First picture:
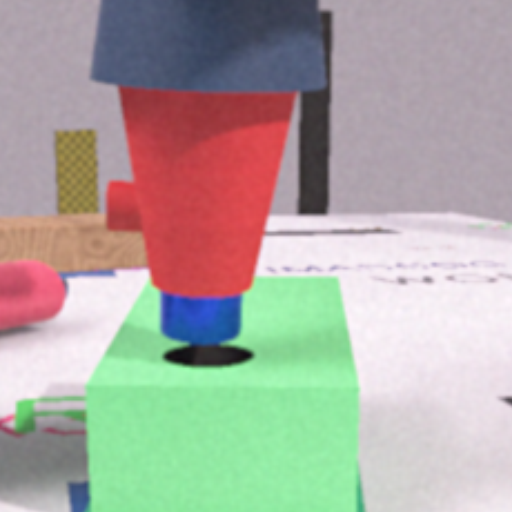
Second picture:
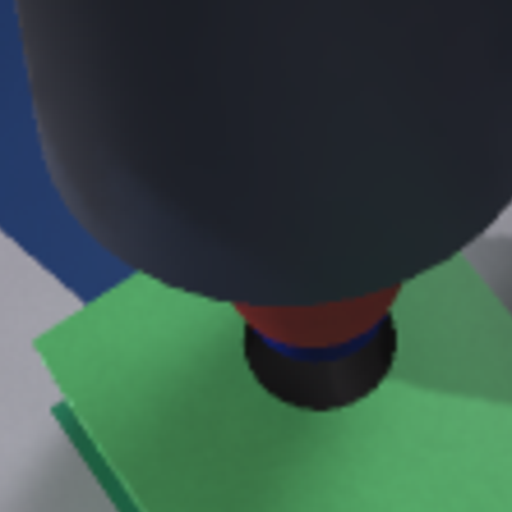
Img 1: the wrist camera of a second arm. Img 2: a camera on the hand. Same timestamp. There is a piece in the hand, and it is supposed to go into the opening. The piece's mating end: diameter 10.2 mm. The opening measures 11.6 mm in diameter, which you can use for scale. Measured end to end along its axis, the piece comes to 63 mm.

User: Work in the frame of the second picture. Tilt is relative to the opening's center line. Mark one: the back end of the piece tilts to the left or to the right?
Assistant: left
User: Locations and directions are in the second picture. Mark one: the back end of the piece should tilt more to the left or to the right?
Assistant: right
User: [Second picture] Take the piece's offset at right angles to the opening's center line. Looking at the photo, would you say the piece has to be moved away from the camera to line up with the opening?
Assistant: No
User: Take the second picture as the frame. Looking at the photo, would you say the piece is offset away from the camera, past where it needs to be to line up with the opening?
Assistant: Yes
